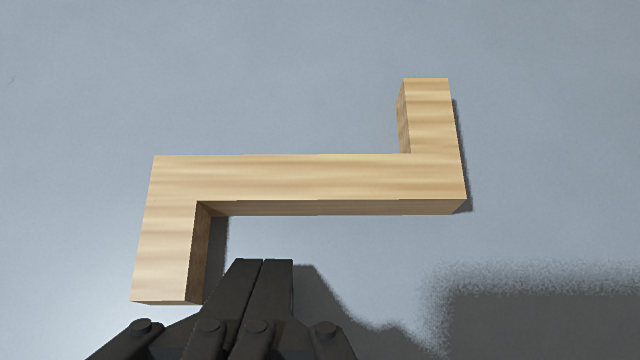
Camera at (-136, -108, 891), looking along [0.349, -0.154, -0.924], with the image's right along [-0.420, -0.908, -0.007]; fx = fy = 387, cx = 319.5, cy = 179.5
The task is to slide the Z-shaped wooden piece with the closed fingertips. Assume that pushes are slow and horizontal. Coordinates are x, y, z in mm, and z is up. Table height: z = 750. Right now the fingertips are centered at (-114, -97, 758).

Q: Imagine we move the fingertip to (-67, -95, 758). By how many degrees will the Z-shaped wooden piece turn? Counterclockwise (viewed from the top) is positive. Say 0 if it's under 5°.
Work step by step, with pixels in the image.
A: The push goes from (264, 291) to (212, 175).
In the image, it goes mostly up.
The center of mass is at (307, 186).
The push's line passes left of the center of mass.
Pushing up, left of the center of mass, turns it clockwise.
Answer: -21
